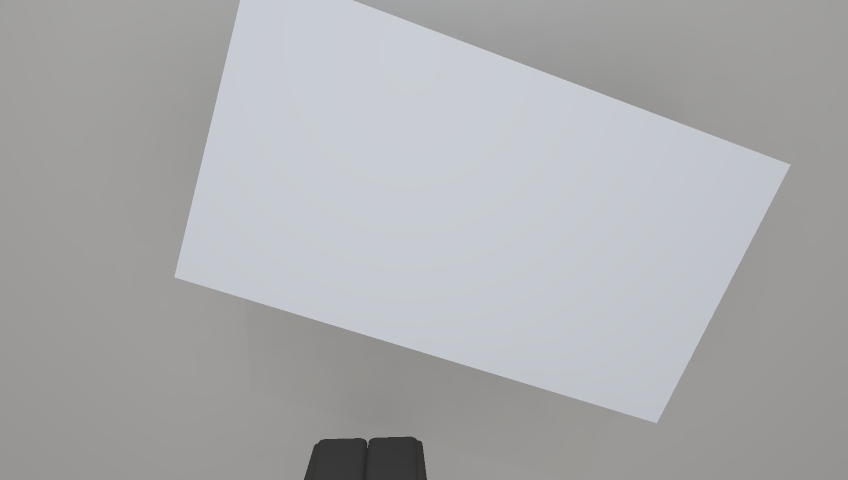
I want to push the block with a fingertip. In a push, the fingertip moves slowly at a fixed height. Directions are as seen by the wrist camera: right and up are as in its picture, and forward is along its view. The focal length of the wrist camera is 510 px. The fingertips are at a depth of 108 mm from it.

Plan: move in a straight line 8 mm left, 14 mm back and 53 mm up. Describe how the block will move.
It slides, and turns clockwise by about 25° (seen from above).
